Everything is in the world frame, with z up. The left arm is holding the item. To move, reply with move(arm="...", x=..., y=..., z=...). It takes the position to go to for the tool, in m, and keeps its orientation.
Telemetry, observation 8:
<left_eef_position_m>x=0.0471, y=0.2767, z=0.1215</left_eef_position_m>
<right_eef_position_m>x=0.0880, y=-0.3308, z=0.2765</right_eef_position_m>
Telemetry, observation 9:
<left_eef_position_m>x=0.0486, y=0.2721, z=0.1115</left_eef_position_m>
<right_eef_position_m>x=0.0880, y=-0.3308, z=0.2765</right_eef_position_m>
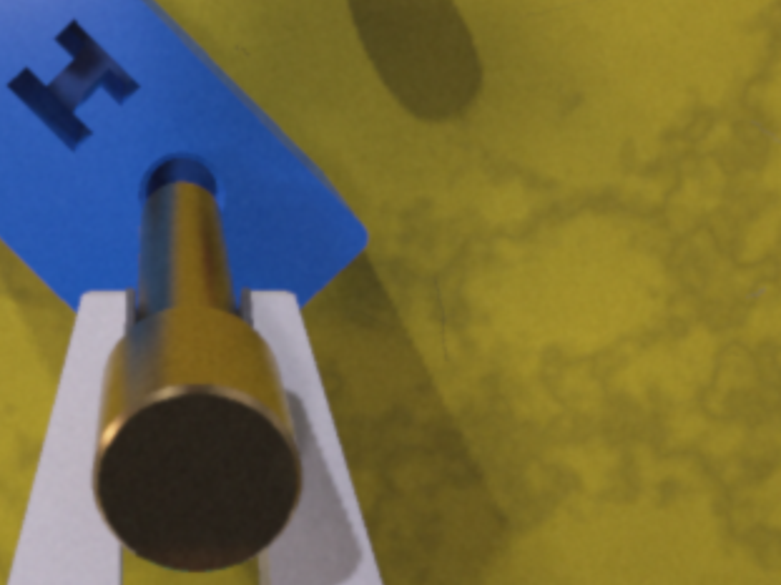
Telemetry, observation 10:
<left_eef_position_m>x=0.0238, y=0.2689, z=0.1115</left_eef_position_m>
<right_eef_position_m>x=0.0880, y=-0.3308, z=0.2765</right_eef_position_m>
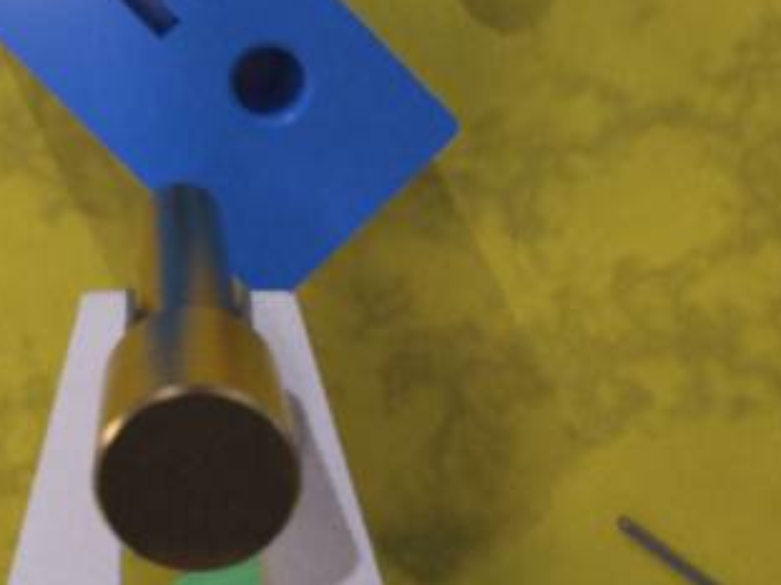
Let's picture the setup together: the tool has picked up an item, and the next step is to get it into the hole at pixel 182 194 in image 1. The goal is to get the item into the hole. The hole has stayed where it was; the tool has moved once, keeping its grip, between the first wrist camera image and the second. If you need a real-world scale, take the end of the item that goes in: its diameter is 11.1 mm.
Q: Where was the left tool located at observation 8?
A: x=0.0471, y=0.2767, z=0.1215

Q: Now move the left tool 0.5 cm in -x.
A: move(arm="left", x=0.0188, y=0.2689, z=0.1115)
